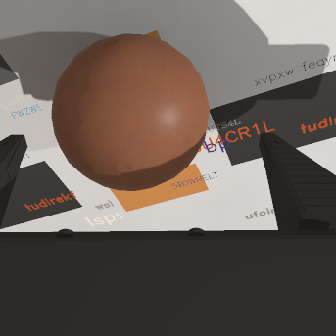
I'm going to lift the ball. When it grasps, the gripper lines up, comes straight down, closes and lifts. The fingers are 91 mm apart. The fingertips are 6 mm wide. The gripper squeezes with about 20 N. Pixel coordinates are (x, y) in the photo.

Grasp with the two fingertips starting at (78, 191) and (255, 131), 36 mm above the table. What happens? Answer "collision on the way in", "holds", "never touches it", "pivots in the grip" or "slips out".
slips out
